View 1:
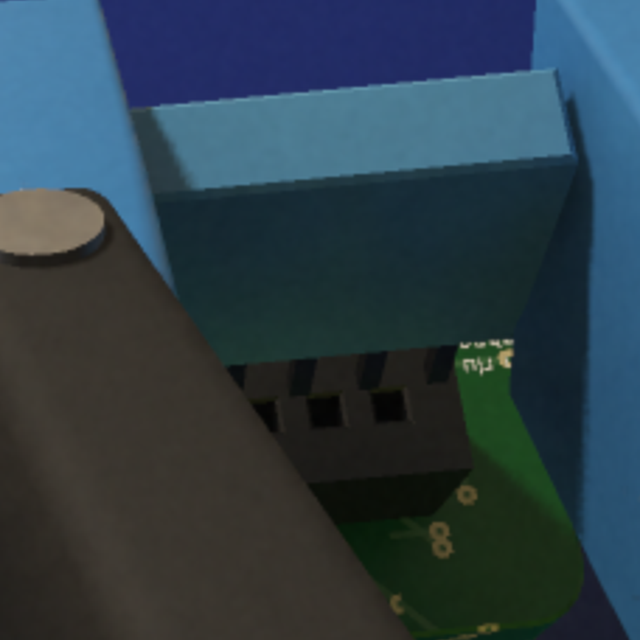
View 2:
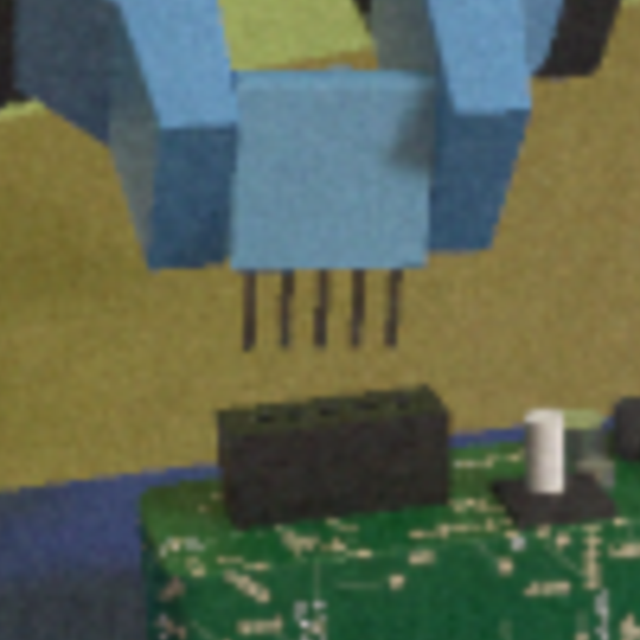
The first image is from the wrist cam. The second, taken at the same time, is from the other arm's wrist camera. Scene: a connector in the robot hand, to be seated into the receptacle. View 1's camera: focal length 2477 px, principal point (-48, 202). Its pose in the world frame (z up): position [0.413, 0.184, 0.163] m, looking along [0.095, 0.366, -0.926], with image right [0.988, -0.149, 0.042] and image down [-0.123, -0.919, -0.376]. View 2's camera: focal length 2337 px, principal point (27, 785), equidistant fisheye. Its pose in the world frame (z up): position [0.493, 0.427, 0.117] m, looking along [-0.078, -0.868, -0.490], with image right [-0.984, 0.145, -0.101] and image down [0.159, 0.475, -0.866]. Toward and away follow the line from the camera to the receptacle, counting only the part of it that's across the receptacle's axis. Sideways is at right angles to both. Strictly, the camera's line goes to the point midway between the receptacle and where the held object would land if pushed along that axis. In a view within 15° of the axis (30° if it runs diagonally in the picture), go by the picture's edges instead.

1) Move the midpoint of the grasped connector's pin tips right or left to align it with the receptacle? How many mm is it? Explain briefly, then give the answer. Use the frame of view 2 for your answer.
Tip at (319, 347), receptacle at (331, 410)
Gap along the axis ≈ 6.4 mm
Pushed straight in, it lands at (323, 409)
Its miss has a component of 8.4 px left
Scale that way ≈ 10.27 px/mm
Offset = 8.4 / 10.27 = 0.8 mm
Answer: Right, 0.8 mm

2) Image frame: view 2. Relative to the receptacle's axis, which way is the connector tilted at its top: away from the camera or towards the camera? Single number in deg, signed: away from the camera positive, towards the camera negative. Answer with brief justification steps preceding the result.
If it were straight, the connector would be seen about 71° from end-on
It's seen about 67° from end-on
Its top leans 71 - 67 = 4° towards the camera, so its tip points away from the camera
Answer: -4

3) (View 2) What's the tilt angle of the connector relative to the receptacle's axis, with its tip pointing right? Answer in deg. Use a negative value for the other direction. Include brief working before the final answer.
Tip at (319, 347)
20 mm back along its center line: (330, 150)
If it were straight, that would be at (307, 146)
The difference has a component of 22.3 px right
At about 10.75 px/mm, that's 22.3 / 10.75 = 2.1 mm
Its top leans asin(2.1 / 20) = 6° that way, so its tip points left
Answer: -6

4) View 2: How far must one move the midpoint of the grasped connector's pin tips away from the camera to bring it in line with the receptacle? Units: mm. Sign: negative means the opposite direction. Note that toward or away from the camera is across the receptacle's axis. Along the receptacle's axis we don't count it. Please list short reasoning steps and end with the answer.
View 2: tip at (319, 347), receptacle at (331, 410)
View 1: tip at (298, 386), receptacle at (262, 416)
Let g be the gap along the axis, d the offset away from view 2's camera, and s the offset to the right in view 2
s ≈ -0.8 mm
In view 2 it looks 6.1 mm out along the axis: 0.93 g + 0.36 d = 6.1
In view 1 it looks 2.2 mm out along the axis: 0.34 g - 0.86 d - 0.38 s = 2.2
Solving: g = 6.4 mm, d = 0.3 mm
Answer: -0.3
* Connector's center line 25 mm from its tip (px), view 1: (340, 160)
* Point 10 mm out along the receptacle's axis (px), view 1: (294, 357)
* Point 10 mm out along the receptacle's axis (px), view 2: (326, 312)
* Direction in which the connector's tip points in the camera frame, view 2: [0.00, 0.83, 0.56]
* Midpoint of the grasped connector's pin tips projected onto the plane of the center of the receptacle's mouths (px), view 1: (277, 423)
